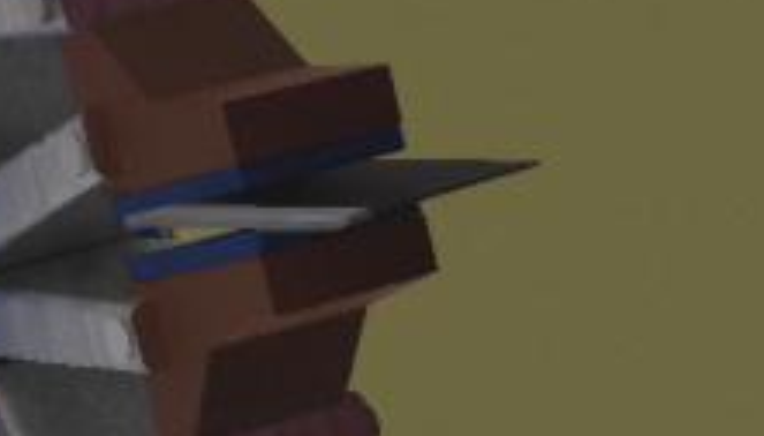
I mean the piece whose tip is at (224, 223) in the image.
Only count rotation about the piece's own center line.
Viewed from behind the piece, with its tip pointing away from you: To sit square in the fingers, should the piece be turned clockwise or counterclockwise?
clockwise
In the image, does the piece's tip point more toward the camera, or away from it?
toward
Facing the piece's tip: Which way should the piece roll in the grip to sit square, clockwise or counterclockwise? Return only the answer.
counterclockwise
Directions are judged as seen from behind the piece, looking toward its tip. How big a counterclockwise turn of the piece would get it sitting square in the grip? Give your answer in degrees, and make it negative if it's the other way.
-14
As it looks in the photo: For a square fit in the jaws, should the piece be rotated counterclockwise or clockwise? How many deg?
counterclockwise, 14°
